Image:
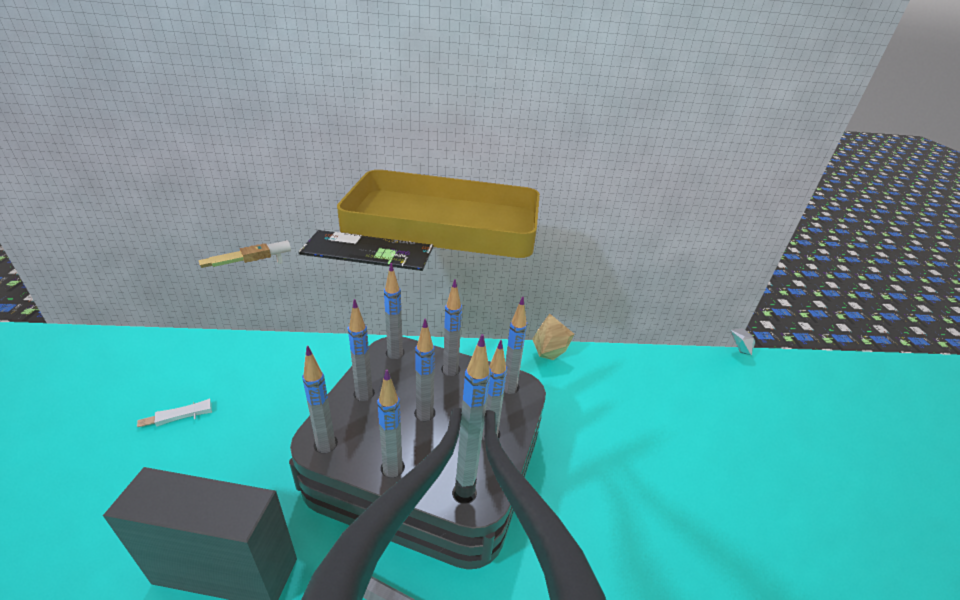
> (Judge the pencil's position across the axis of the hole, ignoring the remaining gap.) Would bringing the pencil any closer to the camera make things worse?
Yes

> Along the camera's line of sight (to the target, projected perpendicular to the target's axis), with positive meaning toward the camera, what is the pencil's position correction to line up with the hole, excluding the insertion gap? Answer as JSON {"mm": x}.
{"mm": -3}

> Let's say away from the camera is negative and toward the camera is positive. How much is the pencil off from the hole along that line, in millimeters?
+3 mm

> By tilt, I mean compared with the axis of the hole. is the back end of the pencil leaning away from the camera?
no
